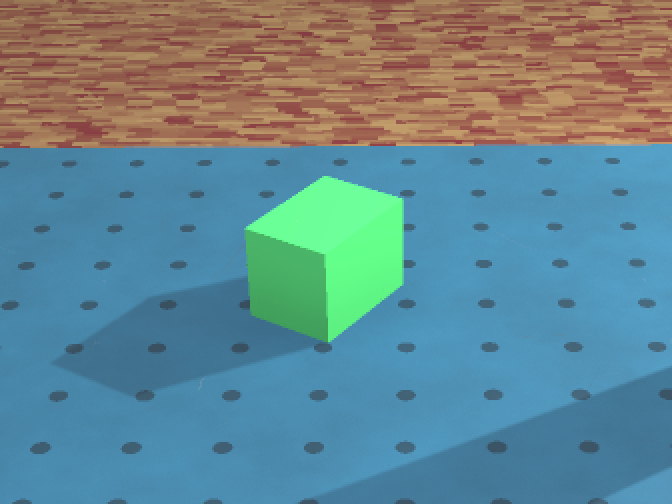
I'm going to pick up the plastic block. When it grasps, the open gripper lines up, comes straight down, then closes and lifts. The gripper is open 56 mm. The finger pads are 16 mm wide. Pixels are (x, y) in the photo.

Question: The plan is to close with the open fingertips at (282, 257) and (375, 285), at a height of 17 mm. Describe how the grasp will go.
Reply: It's held firmly, and lifts cleanly.
